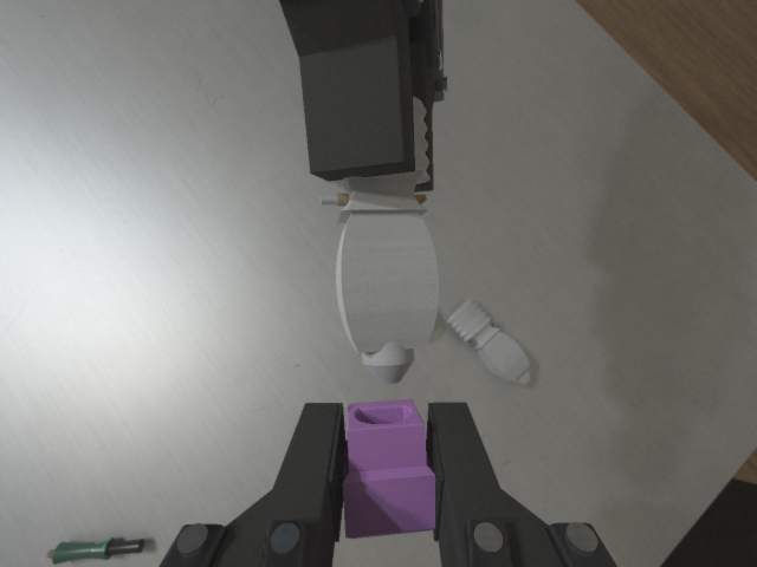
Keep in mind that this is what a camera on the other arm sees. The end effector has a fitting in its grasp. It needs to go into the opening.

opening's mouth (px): (383, 412)
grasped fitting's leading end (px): (389, 381)
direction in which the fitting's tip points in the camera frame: [0.05, 1.00, -0.02]
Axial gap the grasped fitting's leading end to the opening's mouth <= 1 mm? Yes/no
no
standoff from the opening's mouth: 6.7 mm
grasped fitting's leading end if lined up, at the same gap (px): (381, 384)
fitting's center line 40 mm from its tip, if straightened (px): (381, 217)
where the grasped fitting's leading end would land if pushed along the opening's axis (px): (390, 408)
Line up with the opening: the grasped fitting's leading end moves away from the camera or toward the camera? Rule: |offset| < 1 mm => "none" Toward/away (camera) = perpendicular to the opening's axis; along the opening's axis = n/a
toward
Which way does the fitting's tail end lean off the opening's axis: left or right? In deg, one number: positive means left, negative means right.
0
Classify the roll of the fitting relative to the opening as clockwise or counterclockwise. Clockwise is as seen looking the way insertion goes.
counterclockwise
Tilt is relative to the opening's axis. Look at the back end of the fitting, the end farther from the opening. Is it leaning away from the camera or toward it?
Away
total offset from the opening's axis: 3.2 mm
